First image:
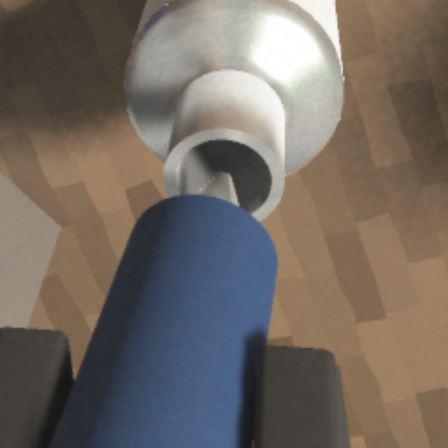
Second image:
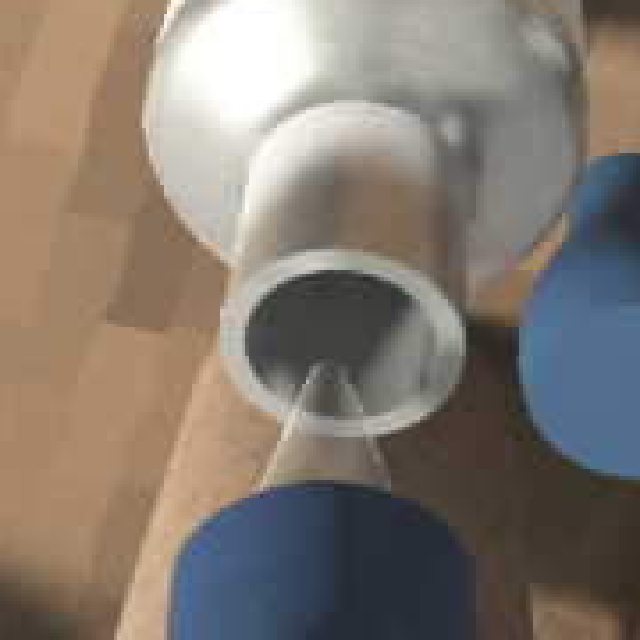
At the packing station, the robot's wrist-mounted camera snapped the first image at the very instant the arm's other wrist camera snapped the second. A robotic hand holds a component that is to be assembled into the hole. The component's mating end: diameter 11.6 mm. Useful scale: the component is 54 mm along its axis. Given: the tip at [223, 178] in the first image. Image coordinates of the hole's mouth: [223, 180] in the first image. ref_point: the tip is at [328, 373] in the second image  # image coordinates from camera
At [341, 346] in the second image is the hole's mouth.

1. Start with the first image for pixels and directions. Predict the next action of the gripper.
Tilt the component's back end 5° right, pivoting on its tip. Shift the component 1 mm away from the camera. Then push it straight in.
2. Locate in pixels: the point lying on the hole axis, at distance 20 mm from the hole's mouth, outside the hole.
[213, 281]
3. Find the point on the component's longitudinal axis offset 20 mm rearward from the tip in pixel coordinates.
[196, 279]
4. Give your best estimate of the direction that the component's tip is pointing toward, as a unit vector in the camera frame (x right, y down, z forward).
[0.20, -0.41, 0.89]
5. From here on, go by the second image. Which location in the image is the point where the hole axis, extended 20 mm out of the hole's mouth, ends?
[314, 597]
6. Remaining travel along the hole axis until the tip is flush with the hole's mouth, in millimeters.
1 mm
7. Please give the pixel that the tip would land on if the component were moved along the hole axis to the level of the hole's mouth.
[330, 357]
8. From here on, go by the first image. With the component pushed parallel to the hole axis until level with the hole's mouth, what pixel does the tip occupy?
[223, 172]
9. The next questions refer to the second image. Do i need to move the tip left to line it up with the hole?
no
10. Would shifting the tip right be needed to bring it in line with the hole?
yes
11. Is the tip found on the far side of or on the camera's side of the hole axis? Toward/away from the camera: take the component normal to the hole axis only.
far side
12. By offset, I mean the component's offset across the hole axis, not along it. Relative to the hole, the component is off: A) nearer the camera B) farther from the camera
B
